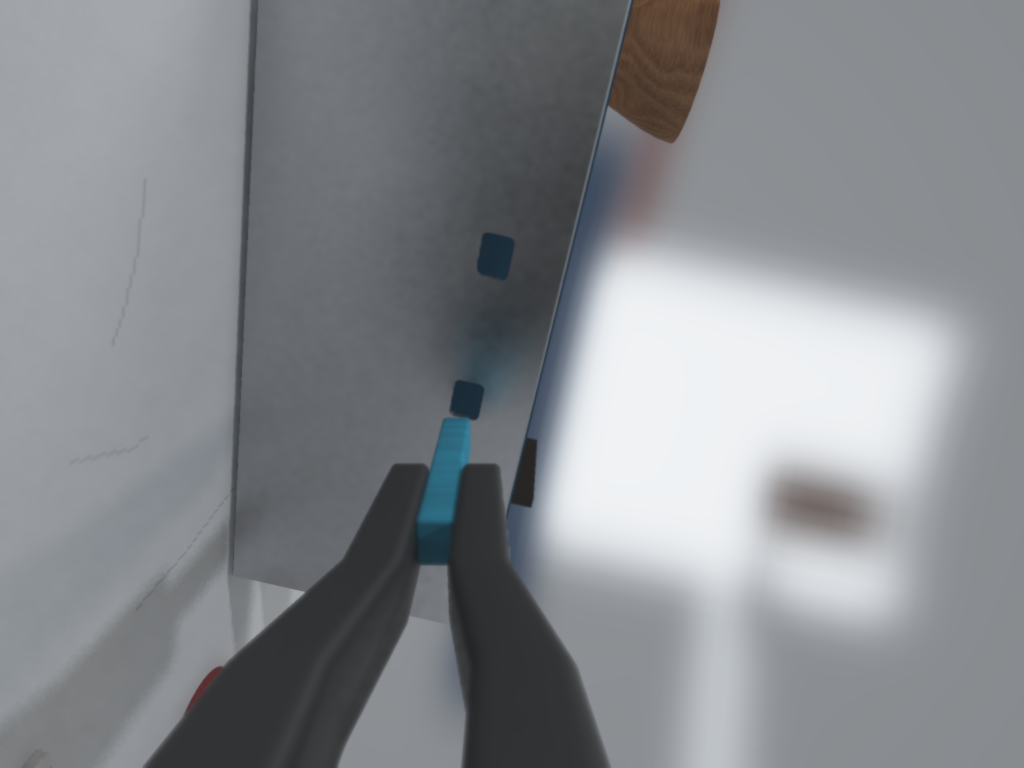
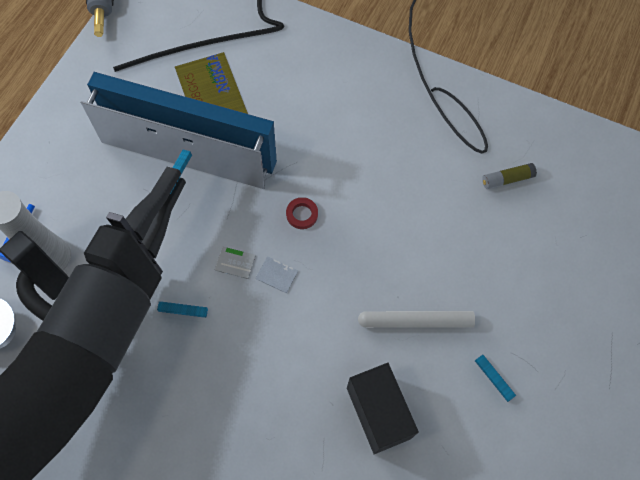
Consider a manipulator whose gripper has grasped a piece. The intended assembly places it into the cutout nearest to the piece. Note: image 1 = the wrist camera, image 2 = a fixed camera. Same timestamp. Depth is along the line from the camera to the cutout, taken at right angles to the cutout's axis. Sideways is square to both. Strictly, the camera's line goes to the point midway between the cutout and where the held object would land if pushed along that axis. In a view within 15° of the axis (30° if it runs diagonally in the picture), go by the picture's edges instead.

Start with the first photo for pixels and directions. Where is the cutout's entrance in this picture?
x=466, y=400
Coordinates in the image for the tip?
x=457, y=434
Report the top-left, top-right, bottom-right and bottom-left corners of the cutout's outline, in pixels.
x=454, y=378, x=485, y=385, x=477, y=421, x=448, y=414
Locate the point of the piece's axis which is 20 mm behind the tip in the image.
x=448, y=475
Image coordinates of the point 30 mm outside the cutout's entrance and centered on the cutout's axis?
x=443, y=461
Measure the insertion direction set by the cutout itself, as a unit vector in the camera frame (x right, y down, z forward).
[0.09, -0.38, 0.92]
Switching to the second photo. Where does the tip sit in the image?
x=187, y=152
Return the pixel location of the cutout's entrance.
x=188, y=141
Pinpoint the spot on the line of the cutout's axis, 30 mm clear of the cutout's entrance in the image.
x=175, y=169
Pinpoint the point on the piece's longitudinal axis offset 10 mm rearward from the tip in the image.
x=182, y=160
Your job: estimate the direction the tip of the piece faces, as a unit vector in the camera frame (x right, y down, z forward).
[0.36, -0.83, 0.42]
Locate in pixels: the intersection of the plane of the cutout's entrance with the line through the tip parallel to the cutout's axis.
x=191, y=142
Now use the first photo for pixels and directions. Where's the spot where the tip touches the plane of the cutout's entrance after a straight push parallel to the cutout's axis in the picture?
x=464, y=414
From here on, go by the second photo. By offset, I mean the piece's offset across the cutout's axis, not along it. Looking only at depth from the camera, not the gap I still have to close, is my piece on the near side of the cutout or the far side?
It's on the near side.
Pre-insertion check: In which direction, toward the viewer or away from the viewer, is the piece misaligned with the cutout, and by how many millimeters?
Toward the viewer, 1.4 mm
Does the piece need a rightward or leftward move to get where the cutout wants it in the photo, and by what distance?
Leftward, 3.5 mm
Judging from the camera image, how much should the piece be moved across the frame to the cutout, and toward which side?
3.5 mm toward the left
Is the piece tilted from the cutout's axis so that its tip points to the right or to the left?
Right
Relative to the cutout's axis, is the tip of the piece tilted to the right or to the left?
Right
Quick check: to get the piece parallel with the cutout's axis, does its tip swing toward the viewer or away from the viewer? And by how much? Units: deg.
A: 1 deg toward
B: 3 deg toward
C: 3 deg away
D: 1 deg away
B
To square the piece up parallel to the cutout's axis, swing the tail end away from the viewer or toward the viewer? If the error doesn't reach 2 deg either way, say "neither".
Away
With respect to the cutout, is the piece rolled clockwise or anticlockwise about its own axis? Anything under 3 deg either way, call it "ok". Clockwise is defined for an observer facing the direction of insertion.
Anticlockwise
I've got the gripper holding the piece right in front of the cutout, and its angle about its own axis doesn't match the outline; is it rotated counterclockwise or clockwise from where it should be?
It's rotated 12° counterclockwise from where it should be.
